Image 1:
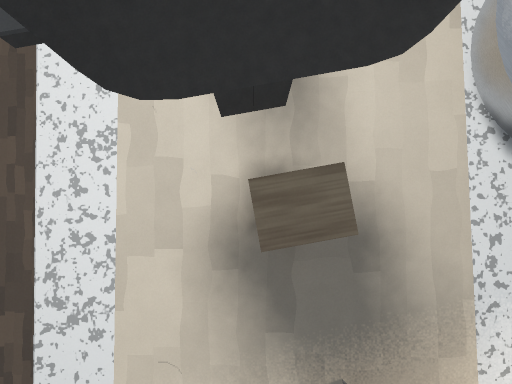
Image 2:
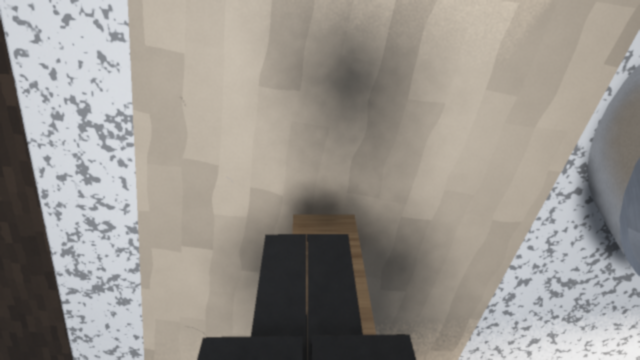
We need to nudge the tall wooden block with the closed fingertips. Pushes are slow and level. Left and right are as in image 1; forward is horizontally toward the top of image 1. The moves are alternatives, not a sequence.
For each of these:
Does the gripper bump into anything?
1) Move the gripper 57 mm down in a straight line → No.
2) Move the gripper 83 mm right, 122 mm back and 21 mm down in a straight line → Yes.
